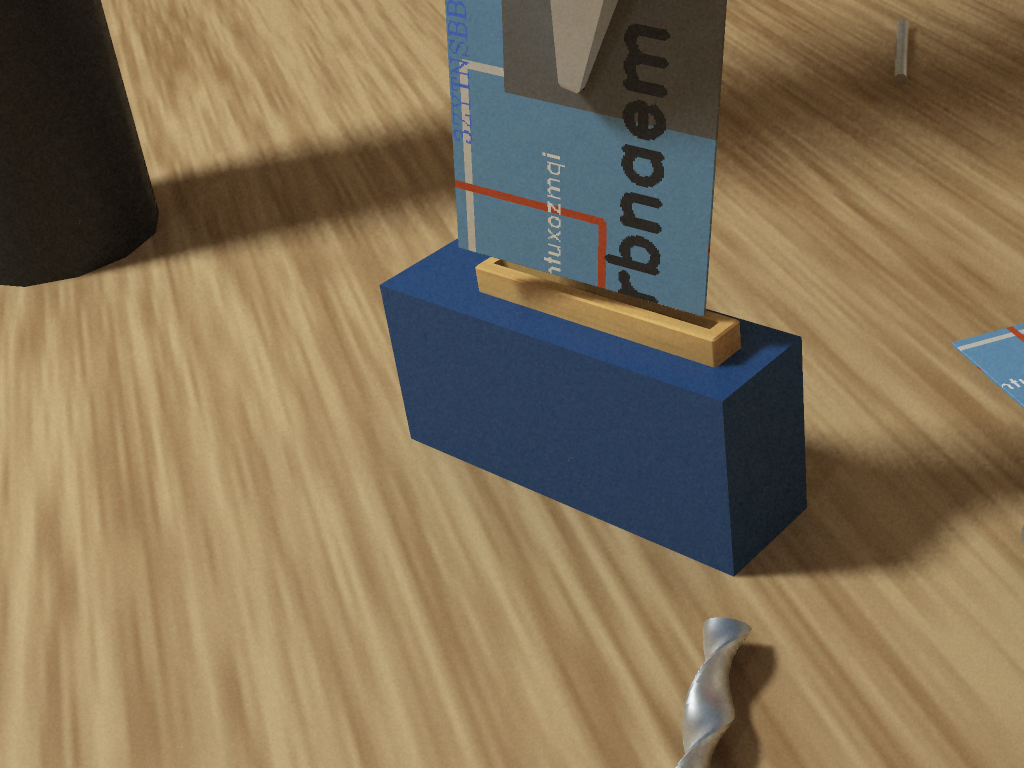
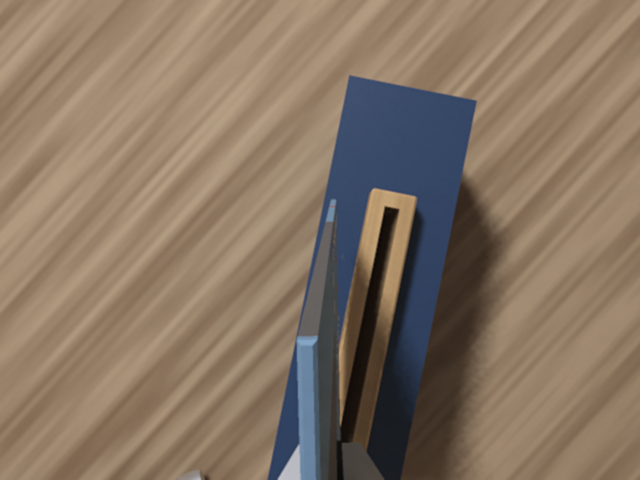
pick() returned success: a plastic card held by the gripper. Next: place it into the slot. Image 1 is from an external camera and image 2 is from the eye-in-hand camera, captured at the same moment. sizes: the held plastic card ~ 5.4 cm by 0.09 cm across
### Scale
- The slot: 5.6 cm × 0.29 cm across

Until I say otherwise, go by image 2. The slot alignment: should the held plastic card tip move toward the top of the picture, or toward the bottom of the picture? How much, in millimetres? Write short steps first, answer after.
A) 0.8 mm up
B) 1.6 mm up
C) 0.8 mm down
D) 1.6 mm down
Tip at (336, 346), slot at (363, 351)
Gap along the axis ≈ 5.0 mm
Pushed straight in, it lands at (335, 342)
Its miss has a component of 8.6 px toward the top of the picture
Scale that way ≈ 5.25 px/mm
Offset = 8.6 / 5.25 = 1.6 mm
Answer: D
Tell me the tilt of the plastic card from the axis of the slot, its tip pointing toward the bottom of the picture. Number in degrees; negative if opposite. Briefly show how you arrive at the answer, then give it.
Tip at (336, 346)
30 mm back along its center line: (334, 413)
If it were straight, that would be at (339, 382)
The difference has a component of 30.9 px toward the bottom of the picture
At about 7.37 px/mm, that's 30.9 / 7.37 = 4.2 mm
Its tail end leans asin(4.2 / 30) = 8° that way, so its tip points toward the top of the picture
Answer: -8
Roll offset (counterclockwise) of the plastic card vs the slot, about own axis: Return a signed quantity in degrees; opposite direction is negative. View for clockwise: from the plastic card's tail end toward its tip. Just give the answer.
12
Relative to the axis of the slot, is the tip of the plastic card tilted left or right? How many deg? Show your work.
Tip at (336, 346)
30 mm back along its center line: (334, 413)
If it were straight, that would be at (339, 382)
The difference has a component of 5.5 px left
At about 7.36 px/mm, that's 5.5 / 7.36 = 0.7 mm
Its tail end leans asin(0.7 / 30) = 1° that way, so its tip points right
Answer: 1° right
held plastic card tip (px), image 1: (577, 280)
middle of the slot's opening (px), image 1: (599, 291)
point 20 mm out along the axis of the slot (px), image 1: (589, 200)
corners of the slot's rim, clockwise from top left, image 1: (493, 263), (502, 257), (718, 322), (709, 329)
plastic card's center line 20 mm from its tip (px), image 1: (577, 191)
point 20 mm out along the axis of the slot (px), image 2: (370, 372)
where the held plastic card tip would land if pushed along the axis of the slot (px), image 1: (580, 302)
